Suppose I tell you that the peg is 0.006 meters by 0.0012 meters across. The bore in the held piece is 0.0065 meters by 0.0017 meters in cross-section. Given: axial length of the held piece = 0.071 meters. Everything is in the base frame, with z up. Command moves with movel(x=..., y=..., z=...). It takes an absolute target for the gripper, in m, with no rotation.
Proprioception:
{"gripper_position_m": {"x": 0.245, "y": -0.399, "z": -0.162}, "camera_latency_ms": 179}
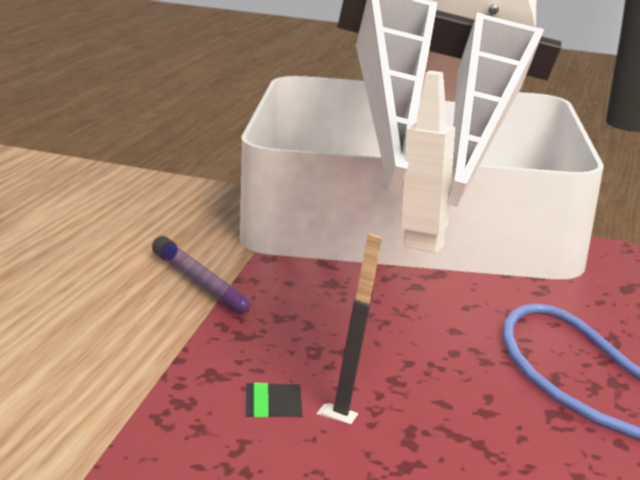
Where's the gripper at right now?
{"x": 0.245, "y": -0.399, "z": -0.162}
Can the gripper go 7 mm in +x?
movel(x=0.252, y=-0.399, z=-0.162)
